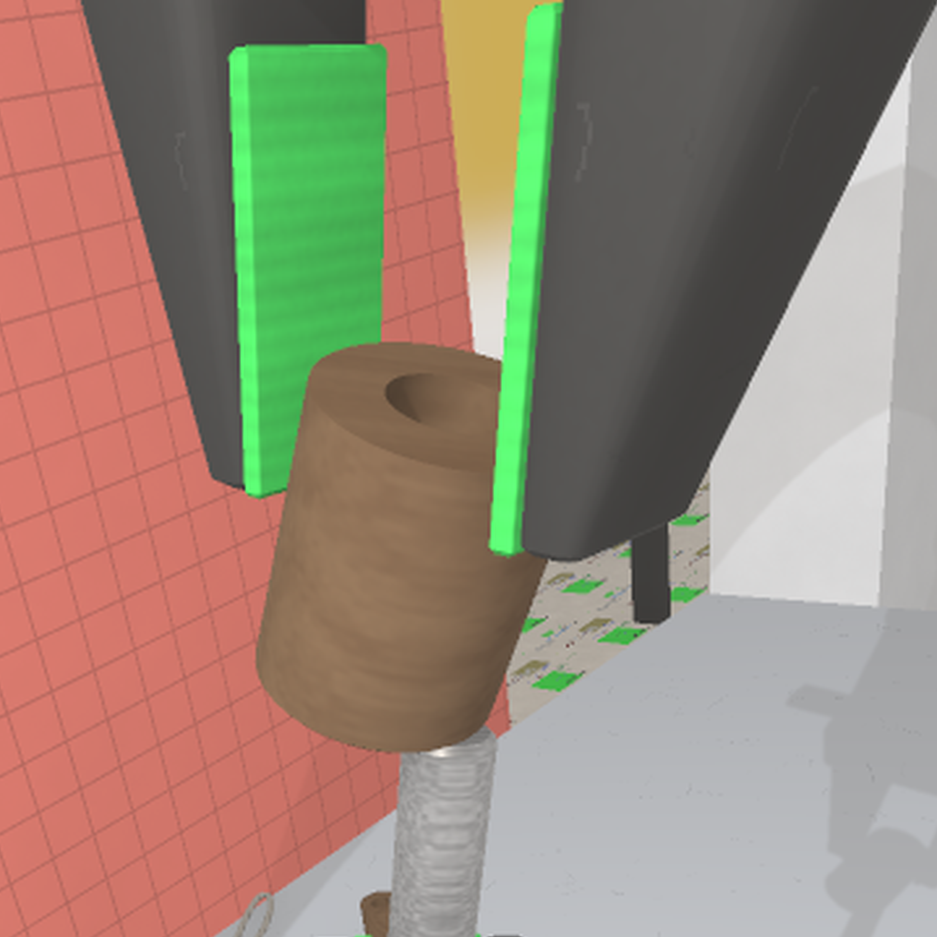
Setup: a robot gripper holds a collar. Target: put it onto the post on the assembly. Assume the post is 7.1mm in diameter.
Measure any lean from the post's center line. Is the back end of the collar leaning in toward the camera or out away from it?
toward
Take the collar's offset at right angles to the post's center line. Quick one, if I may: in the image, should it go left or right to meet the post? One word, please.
right
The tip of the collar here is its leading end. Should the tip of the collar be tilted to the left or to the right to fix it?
The tip should be tilted to the right.
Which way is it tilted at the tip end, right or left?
left
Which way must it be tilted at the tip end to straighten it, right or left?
right
